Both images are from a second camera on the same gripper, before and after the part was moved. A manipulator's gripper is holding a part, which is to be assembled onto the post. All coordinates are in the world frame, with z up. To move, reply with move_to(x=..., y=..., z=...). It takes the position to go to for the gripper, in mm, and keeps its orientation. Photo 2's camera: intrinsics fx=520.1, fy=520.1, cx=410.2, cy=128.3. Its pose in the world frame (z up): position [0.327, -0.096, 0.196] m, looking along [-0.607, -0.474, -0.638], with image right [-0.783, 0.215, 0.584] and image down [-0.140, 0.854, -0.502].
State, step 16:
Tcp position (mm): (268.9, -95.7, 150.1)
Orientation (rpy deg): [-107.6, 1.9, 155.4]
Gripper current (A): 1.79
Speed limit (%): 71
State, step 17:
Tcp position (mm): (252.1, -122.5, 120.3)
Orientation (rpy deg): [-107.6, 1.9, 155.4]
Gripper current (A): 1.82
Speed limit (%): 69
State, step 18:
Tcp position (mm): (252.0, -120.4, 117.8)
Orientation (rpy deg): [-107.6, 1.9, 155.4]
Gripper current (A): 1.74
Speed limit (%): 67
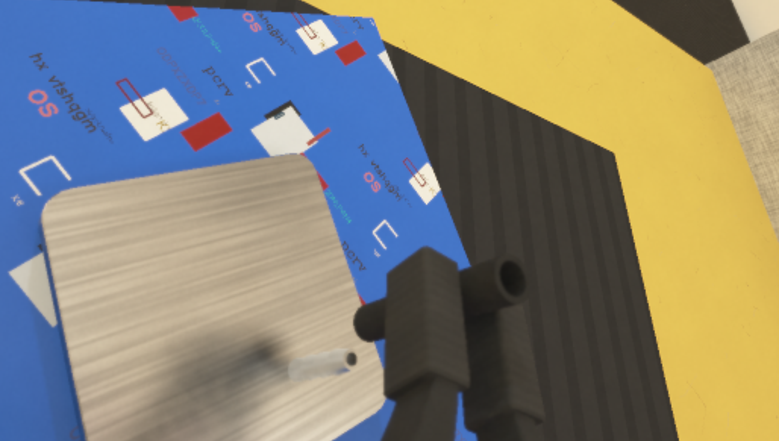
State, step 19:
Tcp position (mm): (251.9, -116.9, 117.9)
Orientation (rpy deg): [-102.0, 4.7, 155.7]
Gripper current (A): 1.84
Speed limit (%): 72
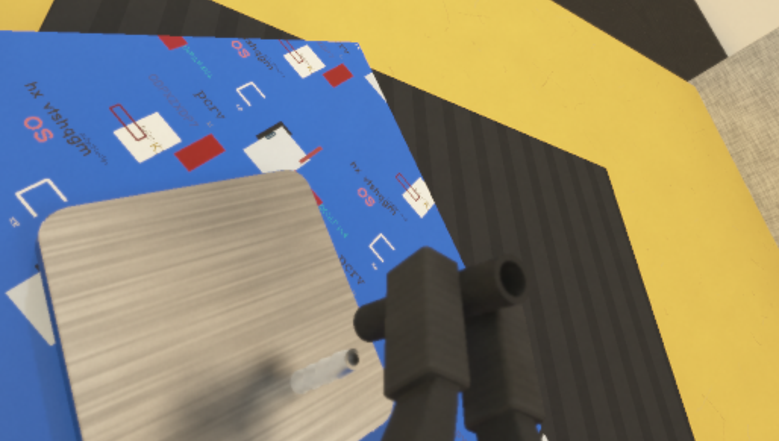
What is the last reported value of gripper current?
1.84 A
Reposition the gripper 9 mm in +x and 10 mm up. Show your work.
Now at (251.9, -116.9, 117.9)
Move by (9.0, 0.0, 10.0)
x: 251.9 + 9.0 = 260.9
y: -116.9 + 0.0 = -116.9
z: 117.9 + 10.0 = 127.9
Final answer: move_to(x=260.9, y=-116.9, z=127.9)
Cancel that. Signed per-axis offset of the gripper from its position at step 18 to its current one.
(-0.1, 3.5, 0.1)
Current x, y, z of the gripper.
(251.9, -116.9, 117.9)
